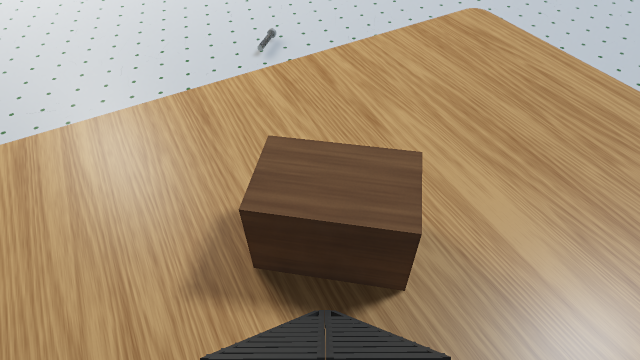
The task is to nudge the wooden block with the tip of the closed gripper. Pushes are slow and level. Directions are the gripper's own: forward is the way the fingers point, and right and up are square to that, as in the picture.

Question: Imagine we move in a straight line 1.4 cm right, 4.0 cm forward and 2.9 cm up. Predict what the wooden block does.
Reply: It slides, and turns counterclockwise by about 20° (seen from above).
